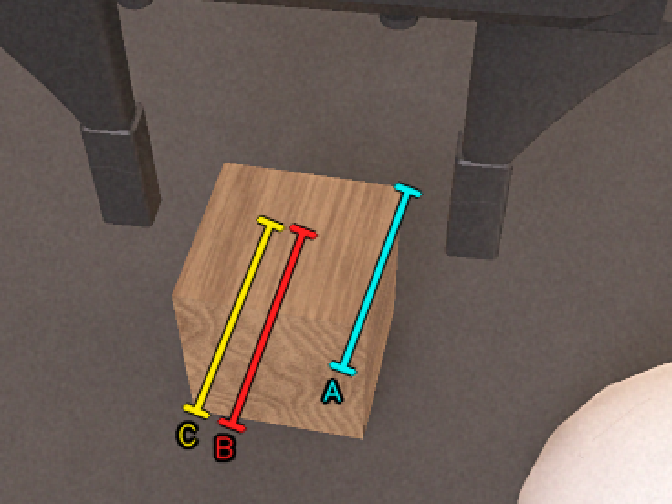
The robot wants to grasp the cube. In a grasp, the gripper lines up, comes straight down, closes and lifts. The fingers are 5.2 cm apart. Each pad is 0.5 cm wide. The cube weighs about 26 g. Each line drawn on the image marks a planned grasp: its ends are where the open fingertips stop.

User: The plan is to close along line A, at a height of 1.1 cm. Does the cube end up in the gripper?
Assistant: No
